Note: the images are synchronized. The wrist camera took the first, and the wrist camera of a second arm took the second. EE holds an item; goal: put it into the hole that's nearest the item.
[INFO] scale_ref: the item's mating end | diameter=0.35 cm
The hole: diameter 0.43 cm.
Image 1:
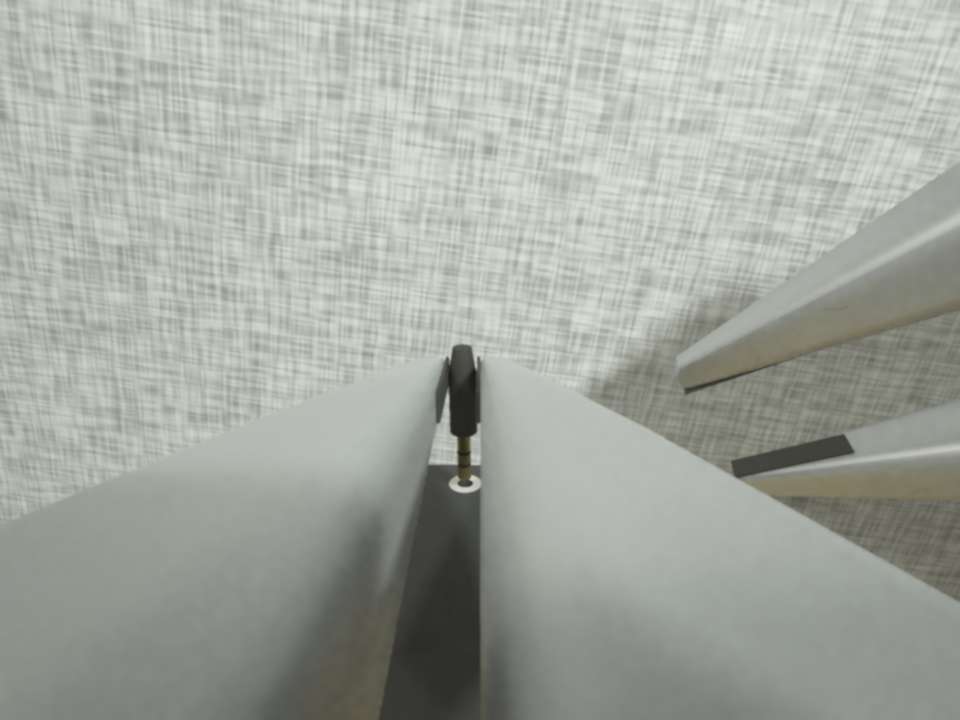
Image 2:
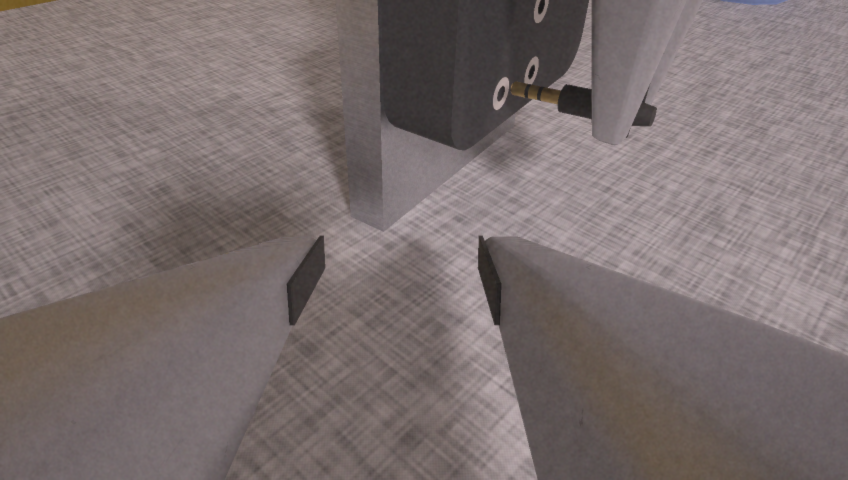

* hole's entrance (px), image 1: (465, 483)
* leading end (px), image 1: (464, 478)
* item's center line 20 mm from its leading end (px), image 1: (463, 409)
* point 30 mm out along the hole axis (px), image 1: (464, 377)
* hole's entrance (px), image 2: (500, 93)
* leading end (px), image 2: (512, 87)
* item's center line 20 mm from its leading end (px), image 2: (586, 103)
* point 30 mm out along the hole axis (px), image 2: (610, 126)
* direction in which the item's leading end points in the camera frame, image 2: [-0.82, -0.31, 0.47]
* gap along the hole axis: 3 mm
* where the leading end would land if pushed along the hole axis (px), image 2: (502, 84)
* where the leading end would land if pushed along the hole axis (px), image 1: (464, 488)

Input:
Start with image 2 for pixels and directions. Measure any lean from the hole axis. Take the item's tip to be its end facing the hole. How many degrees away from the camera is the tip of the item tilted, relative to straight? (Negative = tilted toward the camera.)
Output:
2°

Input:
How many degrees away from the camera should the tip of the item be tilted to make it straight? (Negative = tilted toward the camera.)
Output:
-2°

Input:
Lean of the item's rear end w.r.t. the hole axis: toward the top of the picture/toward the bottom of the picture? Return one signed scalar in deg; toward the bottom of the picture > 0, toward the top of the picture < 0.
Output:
-4

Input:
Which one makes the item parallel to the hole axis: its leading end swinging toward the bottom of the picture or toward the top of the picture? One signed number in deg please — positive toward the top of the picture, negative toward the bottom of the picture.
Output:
4

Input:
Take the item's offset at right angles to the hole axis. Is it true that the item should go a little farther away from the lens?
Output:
Yes

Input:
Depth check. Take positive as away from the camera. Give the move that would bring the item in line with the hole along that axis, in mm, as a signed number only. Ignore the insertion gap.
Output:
+1

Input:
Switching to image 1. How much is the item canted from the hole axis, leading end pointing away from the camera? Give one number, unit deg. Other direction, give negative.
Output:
4

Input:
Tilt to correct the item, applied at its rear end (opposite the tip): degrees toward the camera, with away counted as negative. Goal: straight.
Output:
-4°
